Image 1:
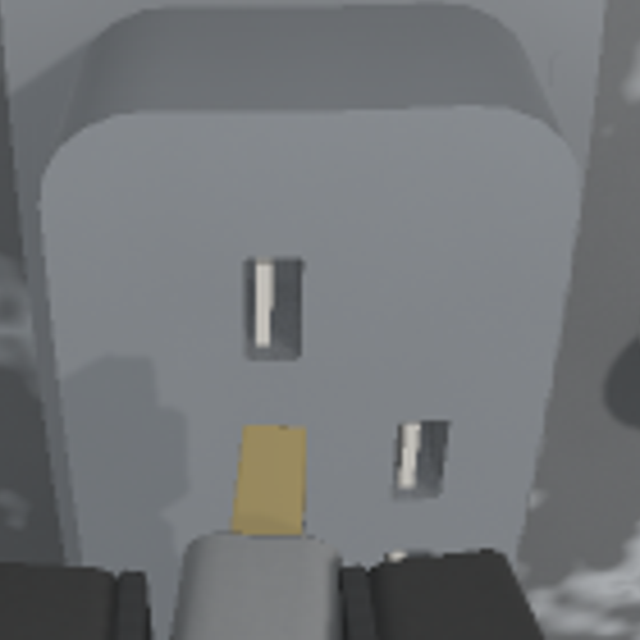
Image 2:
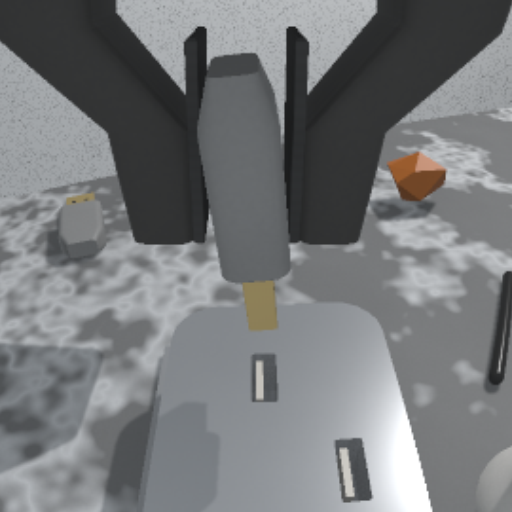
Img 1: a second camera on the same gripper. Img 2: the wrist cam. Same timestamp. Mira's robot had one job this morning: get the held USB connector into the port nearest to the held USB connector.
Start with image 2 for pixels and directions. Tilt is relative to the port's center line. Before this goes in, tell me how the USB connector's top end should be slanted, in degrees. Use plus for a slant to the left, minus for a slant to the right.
-4°
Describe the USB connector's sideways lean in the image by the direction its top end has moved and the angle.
Left, 4°
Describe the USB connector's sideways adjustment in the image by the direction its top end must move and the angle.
Right, 4°
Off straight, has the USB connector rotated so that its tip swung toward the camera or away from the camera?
Away from the camera
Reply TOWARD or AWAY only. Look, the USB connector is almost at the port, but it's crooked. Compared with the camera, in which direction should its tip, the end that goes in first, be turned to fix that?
TOWARD
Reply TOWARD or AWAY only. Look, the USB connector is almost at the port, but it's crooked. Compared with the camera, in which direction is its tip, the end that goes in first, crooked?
AWAY
